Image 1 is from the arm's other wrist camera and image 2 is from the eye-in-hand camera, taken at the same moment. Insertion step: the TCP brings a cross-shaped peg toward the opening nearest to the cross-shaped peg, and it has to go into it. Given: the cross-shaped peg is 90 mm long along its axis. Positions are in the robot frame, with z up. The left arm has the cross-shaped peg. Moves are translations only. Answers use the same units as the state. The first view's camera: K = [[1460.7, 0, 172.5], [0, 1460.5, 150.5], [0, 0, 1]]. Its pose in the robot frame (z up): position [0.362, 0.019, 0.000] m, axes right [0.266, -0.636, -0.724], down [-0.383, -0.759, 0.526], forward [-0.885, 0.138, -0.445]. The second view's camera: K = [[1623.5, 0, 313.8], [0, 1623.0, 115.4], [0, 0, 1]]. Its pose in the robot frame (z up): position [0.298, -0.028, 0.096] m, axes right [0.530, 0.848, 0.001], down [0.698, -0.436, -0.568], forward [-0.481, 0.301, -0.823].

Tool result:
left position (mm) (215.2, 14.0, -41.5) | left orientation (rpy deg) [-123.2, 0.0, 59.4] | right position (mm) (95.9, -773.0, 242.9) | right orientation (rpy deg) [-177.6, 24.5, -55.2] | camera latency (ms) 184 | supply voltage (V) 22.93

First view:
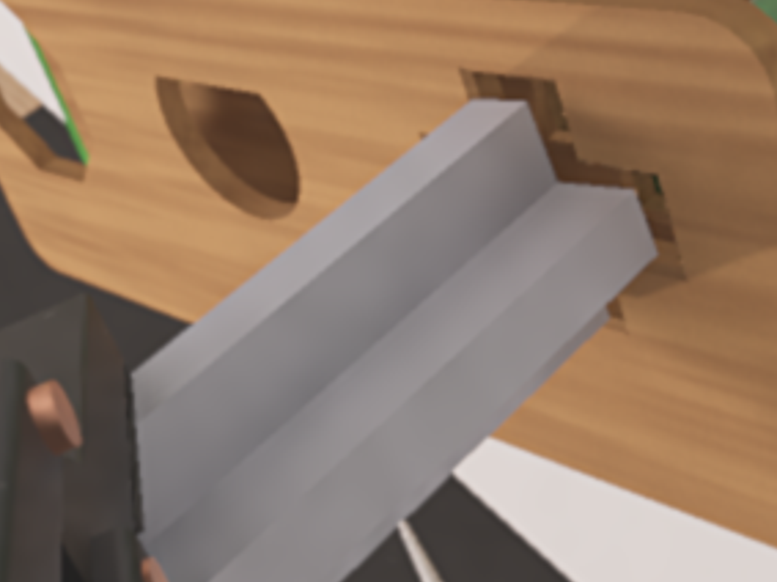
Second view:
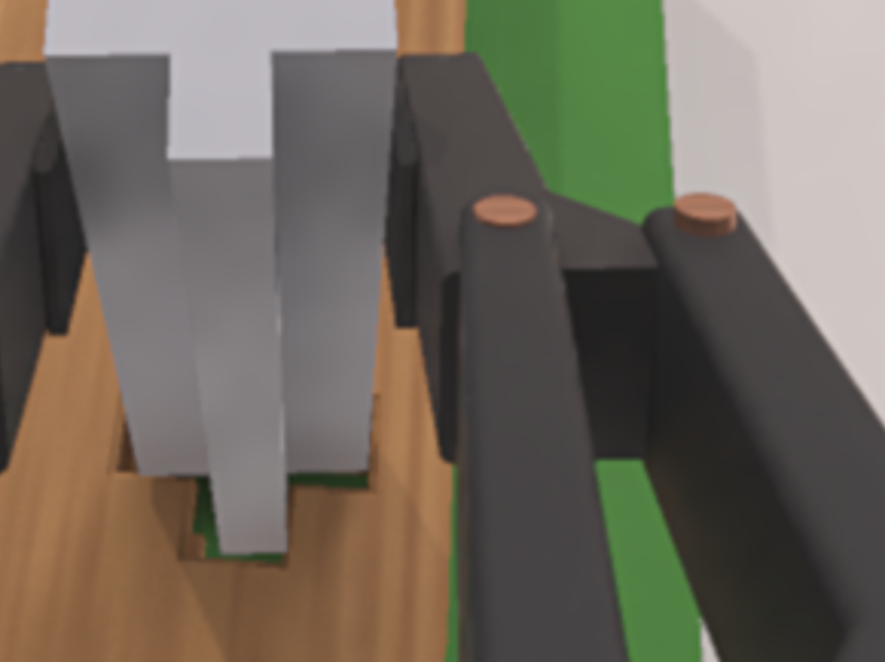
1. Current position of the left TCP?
(215.2, 14.0, -41.5)
